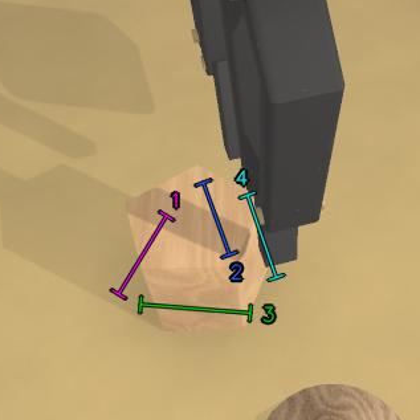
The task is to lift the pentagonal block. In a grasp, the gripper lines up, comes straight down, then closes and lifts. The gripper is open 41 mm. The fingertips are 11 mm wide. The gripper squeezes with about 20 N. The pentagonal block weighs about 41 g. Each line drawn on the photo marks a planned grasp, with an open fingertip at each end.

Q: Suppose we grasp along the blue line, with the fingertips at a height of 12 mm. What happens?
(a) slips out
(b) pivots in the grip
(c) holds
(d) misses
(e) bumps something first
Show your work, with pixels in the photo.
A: Open fingertips: [203, 182] and [229, 254]
Way in: a finger hits the pentagonal block at [236, 202].
Answer: e
